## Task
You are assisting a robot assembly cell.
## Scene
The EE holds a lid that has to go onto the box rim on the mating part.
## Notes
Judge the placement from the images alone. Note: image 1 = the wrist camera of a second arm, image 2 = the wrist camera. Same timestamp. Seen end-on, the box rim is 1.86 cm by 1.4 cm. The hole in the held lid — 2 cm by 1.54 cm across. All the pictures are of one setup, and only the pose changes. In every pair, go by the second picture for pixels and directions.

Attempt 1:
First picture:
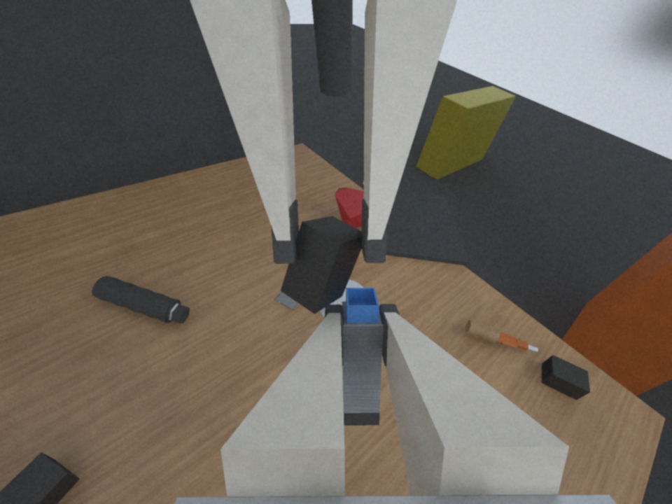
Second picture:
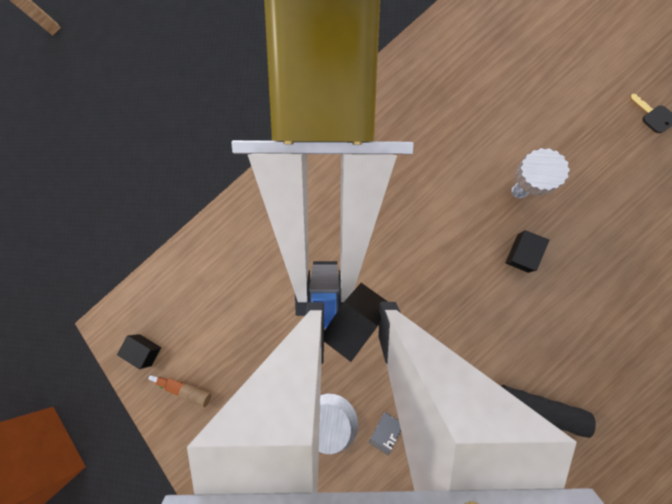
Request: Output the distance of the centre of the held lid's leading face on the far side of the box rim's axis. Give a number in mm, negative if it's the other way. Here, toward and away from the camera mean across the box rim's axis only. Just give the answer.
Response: -3.4

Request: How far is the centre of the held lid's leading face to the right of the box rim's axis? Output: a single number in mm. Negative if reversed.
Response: 22.7
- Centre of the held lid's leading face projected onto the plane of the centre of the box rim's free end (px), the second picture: [363, 304]
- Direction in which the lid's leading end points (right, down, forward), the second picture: [0.31, -0.18, 0.93]

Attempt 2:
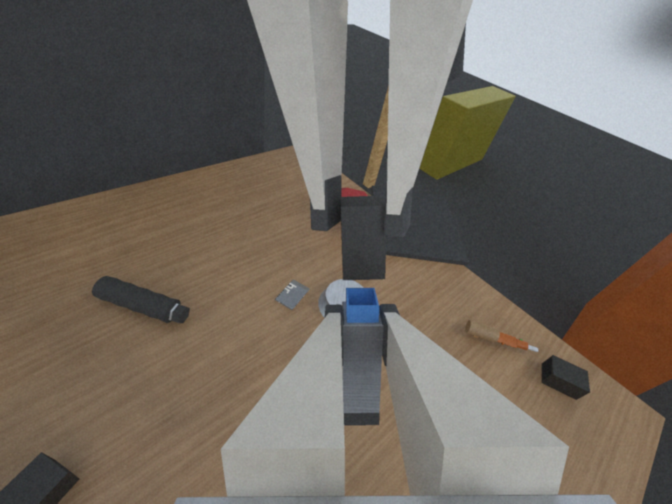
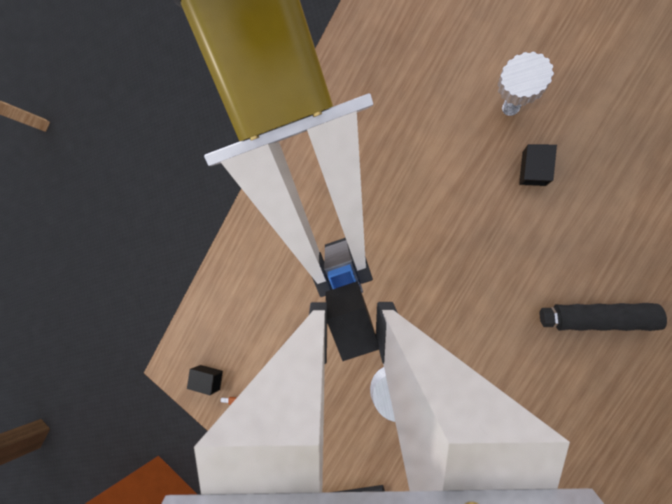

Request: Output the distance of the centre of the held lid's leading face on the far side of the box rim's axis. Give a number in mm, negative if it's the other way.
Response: 6.2

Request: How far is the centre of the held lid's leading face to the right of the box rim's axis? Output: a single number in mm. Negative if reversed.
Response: 0.8
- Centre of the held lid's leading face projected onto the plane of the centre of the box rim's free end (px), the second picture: [347, 296]
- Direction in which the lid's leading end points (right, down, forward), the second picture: [-0.04, -0.28, 0.96]

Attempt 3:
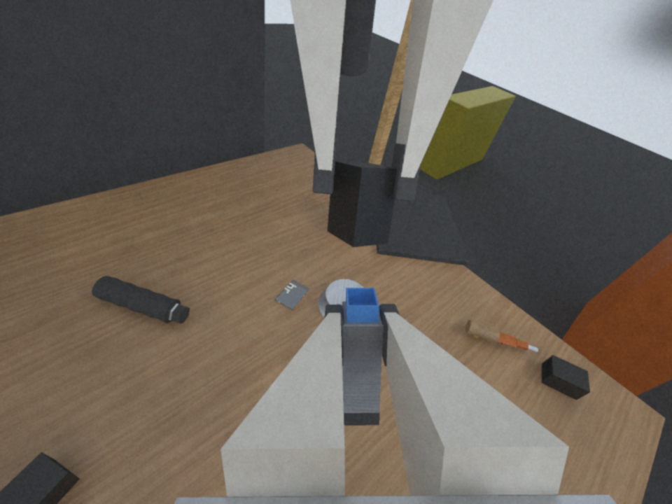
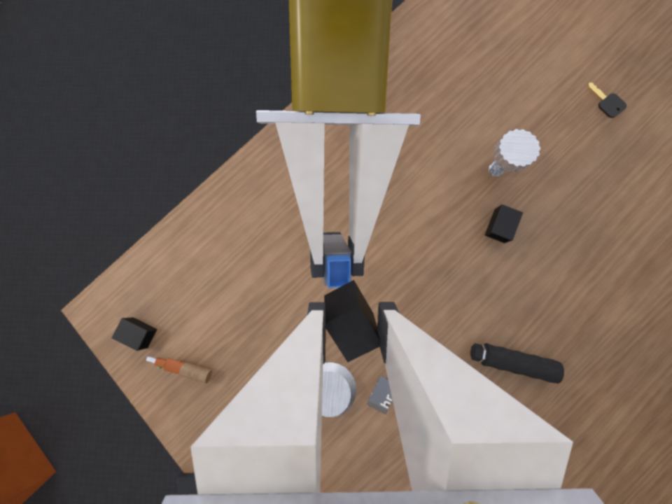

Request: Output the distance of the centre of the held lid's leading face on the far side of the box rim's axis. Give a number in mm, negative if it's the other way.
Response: 8.6
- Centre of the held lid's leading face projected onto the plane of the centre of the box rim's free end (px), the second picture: [342, 286]
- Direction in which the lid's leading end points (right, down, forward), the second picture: [-0.02, -0.28, 0.96]
